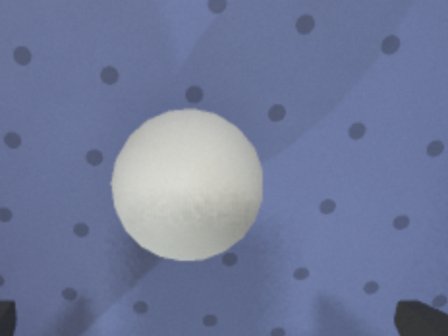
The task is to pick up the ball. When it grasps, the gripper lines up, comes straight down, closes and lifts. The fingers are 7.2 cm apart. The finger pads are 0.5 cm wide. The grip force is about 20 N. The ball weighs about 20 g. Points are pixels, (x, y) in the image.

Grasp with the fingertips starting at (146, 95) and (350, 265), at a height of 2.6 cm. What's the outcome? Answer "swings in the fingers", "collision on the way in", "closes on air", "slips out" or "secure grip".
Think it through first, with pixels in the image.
Way in: clear.
The fingers overlap it by 1.1 cm from their tips.
They meet a corner or a slope.
That's too steep for friction to hold.
Answer: slips out
